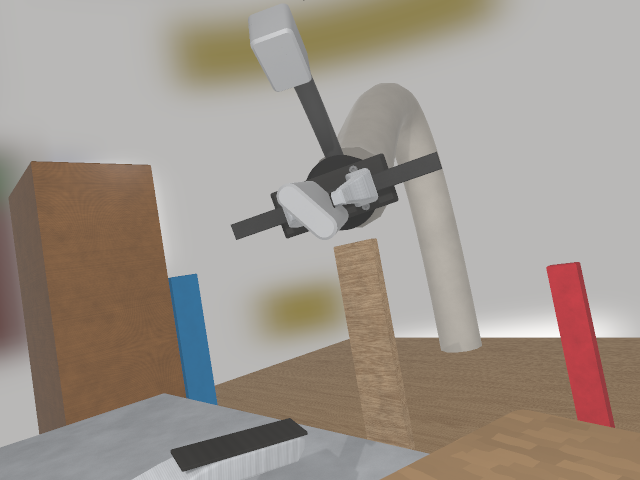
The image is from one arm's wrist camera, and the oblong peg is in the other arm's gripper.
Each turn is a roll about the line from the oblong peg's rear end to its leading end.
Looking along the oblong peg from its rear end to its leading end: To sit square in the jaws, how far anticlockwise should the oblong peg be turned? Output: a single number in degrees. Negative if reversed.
30
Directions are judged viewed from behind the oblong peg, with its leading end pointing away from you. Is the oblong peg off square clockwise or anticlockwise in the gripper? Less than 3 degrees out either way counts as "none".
Clockwise
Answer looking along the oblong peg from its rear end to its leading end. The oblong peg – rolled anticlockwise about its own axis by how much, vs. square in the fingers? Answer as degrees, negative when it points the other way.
-30
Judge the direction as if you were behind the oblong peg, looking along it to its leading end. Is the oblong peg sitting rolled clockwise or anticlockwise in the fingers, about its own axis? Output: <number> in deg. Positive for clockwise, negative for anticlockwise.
30
